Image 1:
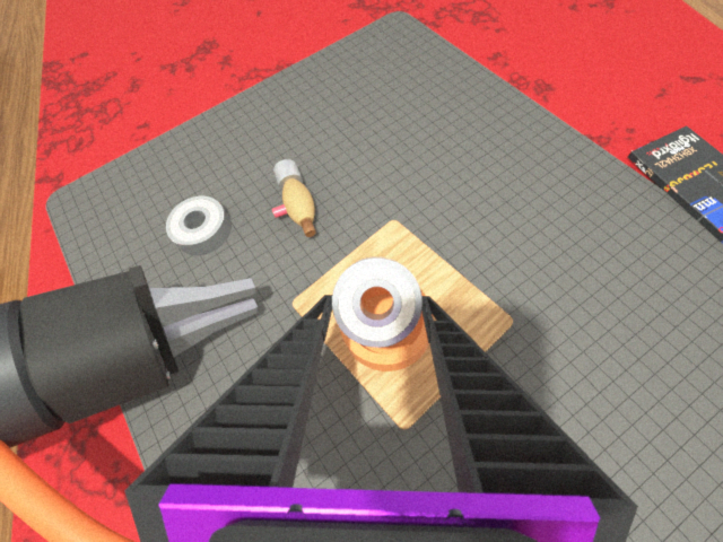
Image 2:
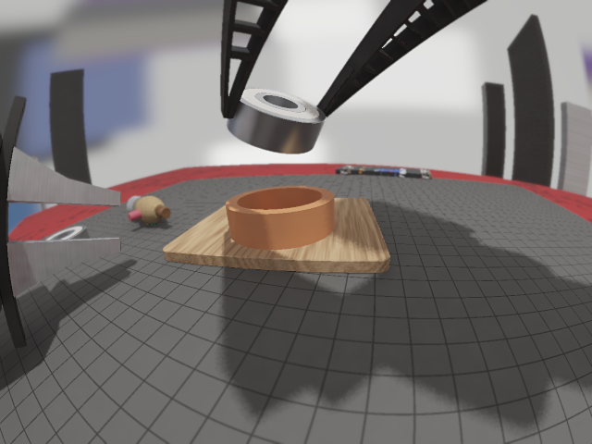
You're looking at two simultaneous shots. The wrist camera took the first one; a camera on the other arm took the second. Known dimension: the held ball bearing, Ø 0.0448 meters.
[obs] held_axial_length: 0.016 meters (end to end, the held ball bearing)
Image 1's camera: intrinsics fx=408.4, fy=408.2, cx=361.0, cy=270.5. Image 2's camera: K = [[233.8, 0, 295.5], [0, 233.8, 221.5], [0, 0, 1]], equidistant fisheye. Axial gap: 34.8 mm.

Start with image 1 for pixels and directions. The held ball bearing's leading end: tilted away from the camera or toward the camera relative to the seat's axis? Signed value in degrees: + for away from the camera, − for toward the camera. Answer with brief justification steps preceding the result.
Leading end at (376, 298)
10 mm back along its center line: (376, 301)
If it were straight, that would be at (375, 290)
The difference has a component of 9.7 px toward the camera
At about 1.8 px/mm, that's 9.7 / 1.8 = 5.4 mm
Its back end leans asin(5.4 / 10) = 33° that way, so its leading end points away from the camera
=> +33

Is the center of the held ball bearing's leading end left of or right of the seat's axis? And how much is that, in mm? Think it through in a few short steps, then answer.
Leading end at (376, 298), seat at (385, 317)
Gap along the axis ≈ 34.8 mm
Pushed straight in, it lands at (380, 321)
Its miss has a component of 5.4 px left
Scale that way ≈ 1.65 px/mm
Offset = 5.4 / 1.65 = 3.3 mm
=> 3.3 mm left

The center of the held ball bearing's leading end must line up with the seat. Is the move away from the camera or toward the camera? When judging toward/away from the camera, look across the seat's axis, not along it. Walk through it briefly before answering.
Image 1: leading end at (376, 298), seat at (385, 317)
Image 2: leading end at (271, 130), seat at (279, 196)
Let g be the gap along the axis, d the offset away from image 1's camera, and s the offset to the right in image 1
s ≈ -3.2 mm
In image 1 it looks 10.7 mm out along the axis: 0.36 g + 0.93 d + 0.02 s = 10.7
In image 2 it looks 33.0 mm out along the axis: 0.97 g + 0.18 d + 0.15 s = 33.0
Solving: g = 34.9 mm, d = -1.9 mm
=> Away
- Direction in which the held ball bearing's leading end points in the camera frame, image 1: [0.04, -0.09, 1.00]
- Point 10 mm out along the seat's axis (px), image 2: (277, 178)
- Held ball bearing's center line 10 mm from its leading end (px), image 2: (277, 112)
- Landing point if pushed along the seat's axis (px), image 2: (277, 198)
